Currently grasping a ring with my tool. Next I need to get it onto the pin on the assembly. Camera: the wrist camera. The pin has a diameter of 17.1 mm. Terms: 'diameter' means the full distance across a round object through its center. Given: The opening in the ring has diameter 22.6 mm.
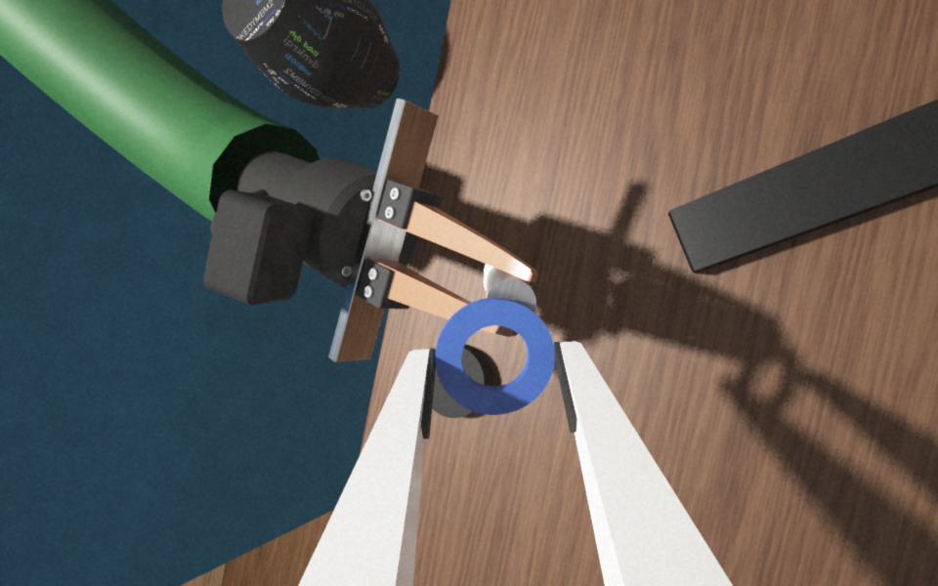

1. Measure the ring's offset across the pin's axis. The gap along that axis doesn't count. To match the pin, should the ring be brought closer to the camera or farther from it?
Closer

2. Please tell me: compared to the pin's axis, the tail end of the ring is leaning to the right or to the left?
Right

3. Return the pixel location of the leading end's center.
(494, 354)

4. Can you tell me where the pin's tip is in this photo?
(511, 303)

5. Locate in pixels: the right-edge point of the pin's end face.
(536, 300)

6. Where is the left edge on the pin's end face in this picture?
(486, 306)

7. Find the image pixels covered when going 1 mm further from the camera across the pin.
2.9

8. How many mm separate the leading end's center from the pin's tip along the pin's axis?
Hard to tell when looking along the axis: roughly 0 to 12 mm. A side view would help.

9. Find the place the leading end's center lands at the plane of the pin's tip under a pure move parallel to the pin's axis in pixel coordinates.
(494, 351)

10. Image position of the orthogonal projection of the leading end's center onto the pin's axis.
(511, 306)
